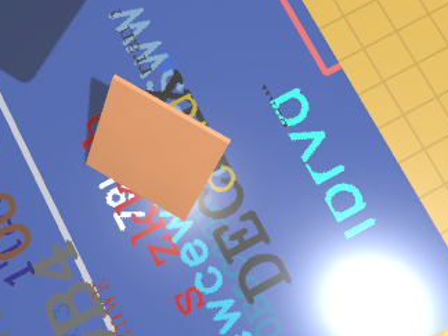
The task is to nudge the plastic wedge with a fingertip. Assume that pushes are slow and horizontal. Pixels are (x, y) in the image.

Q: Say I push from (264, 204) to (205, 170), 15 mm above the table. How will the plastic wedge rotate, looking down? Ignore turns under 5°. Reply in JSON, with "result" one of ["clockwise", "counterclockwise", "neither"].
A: {"result": "neither"}
